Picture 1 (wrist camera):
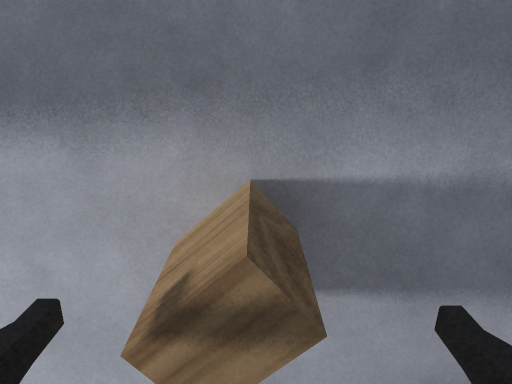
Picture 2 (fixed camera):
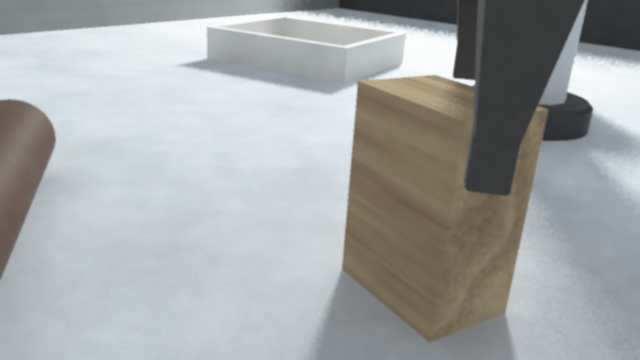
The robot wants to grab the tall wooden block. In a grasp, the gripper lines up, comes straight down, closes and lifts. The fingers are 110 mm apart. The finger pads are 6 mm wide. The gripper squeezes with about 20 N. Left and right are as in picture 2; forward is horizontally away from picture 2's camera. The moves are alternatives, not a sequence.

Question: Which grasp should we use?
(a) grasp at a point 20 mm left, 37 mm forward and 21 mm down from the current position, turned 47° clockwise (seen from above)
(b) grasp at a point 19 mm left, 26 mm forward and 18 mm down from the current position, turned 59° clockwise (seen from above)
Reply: (b)

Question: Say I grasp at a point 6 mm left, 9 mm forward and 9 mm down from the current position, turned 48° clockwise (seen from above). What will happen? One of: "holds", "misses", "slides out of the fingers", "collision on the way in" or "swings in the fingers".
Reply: holds

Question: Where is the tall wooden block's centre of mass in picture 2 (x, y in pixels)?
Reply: (432, 198)
